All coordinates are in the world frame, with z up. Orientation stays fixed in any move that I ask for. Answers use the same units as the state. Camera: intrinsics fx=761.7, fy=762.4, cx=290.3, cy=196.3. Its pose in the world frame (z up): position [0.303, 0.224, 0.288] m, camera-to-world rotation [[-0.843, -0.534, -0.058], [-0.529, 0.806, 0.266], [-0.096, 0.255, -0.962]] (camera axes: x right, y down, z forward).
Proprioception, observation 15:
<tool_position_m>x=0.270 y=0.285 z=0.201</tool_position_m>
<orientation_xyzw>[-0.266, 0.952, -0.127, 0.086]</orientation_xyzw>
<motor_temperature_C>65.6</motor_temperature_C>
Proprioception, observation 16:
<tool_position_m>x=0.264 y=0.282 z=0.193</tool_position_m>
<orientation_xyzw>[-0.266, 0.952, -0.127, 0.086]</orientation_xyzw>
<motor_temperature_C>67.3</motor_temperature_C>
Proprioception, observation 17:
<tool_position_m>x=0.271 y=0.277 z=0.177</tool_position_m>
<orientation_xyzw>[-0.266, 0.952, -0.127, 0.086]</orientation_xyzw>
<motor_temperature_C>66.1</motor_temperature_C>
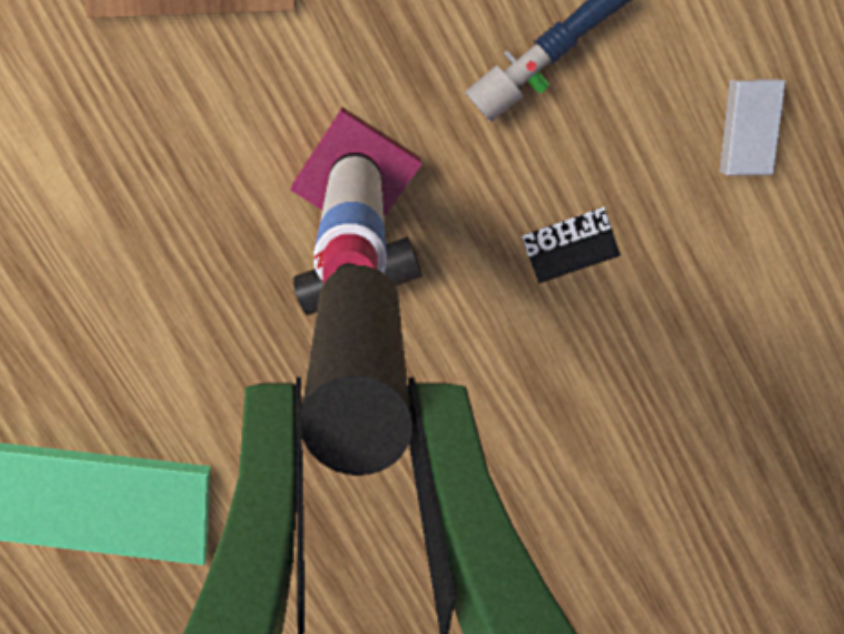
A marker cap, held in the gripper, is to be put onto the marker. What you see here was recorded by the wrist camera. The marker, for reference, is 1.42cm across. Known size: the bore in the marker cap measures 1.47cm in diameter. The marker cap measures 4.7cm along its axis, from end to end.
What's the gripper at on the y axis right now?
0.277 m
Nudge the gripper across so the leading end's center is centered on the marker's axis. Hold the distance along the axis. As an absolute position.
x=0.271 y=0.281 z=0.177
